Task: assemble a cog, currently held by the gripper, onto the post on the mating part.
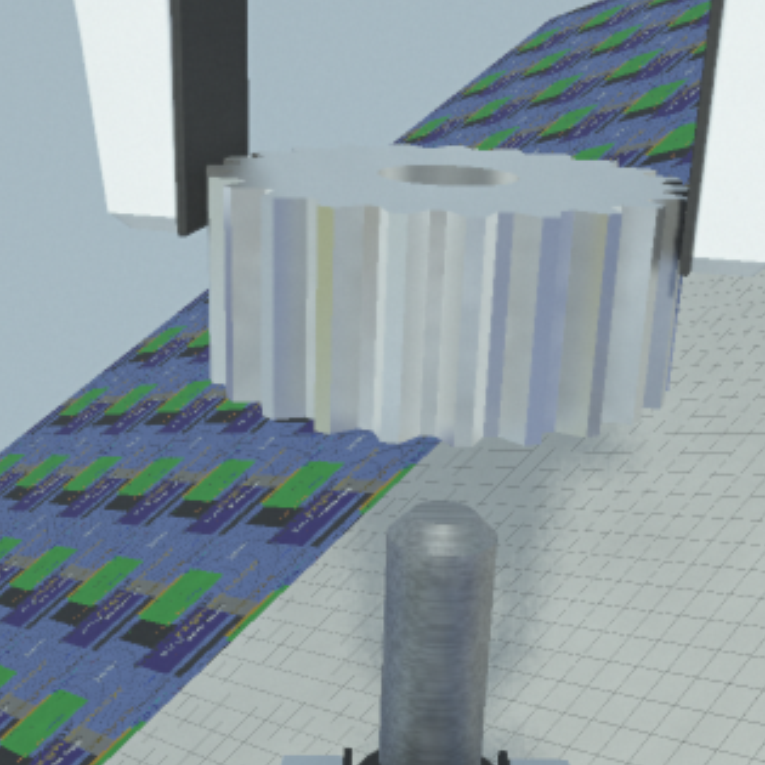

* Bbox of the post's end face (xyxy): [411, 500, 475, 524]
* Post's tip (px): [443, 512]

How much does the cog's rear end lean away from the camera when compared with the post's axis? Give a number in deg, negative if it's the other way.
0
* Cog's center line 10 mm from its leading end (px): [444, 249]
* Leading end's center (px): [438, 371]

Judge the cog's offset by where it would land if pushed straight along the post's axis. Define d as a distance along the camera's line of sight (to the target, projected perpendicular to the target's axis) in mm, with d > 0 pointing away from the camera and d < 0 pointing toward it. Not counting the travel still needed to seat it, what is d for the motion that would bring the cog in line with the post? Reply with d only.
-5.1
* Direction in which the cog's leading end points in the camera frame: [-0.03, 0.92, 0.40]
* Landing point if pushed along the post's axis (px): [431, 489]
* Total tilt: 0°
